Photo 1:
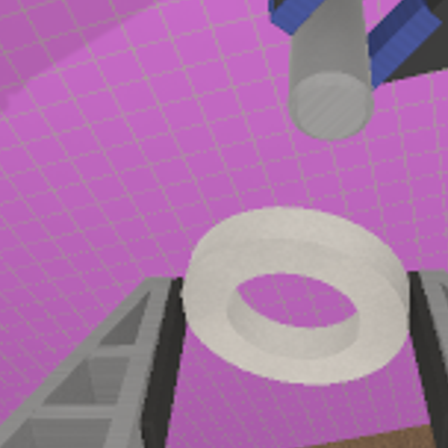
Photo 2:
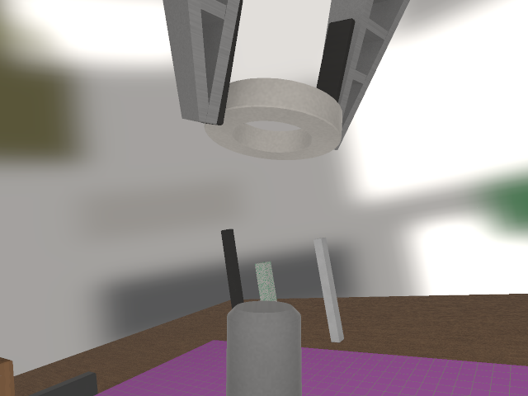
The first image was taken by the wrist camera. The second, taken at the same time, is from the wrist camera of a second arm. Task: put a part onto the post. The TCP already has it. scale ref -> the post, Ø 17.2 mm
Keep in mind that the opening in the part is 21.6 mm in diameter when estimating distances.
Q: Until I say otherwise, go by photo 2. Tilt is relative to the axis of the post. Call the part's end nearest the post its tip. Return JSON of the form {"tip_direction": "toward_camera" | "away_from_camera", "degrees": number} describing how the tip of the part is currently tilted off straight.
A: {"tip_direction": "toward_camera", "degrees": 5}

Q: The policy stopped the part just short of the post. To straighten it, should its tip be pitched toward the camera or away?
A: Its tip should be pitched away from the camera.

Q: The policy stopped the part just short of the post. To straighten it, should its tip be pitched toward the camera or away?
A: Its tip should be pitched away from the camera.

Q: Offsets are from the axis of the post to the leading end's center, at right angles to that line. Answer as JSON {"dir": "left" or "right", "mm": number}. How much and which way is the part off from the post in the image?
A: {"dir": "right", "mm": 2}

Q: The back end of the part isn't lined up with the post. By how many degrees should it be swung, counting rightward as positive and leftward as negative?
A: -6°

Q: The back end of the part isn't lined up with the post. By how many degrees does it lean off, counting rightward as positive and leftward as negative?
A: +6°

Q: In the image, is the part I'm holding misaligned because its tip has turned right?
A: No

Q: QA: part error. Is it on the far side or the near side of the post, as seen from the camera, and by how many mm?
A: Far side, 7 mm

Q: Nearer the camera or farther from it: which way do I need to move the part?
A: Nearer the camera.
